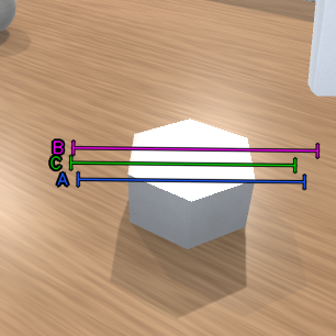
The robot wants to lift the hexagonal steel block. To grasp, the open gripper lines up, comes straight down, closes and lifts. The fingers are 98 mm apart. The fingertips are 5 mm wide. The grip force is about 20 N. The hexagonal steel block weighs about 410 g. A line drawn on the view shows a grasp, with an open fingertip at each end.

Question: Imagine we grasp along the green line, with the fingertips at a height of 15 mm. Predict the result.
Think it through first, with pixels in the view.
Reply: Open fingertips: [71, 162] and [295, 165]
Way in: clear.
The fingers overlap it by 10 mm from their tips.
Width at the pads: 48 mm
Once gripped, the pads press on it head-on.
Weight: about 410 g
Center of mass: [188, 179], 8 mm horizontally from the middle of where it's gripped
The pads can hold that.
Answer: It's held firmly, and lifts cleanly.
